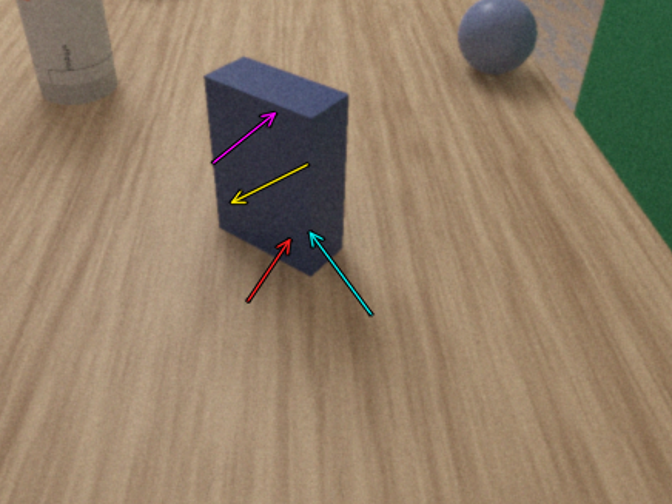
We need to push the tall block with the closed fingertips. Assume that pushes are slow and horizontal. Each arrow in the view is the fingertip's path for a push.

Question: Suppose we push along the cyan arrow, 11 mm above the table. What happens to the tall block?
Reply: It slides, and turns counterclockwise by about 20° (seen from above).
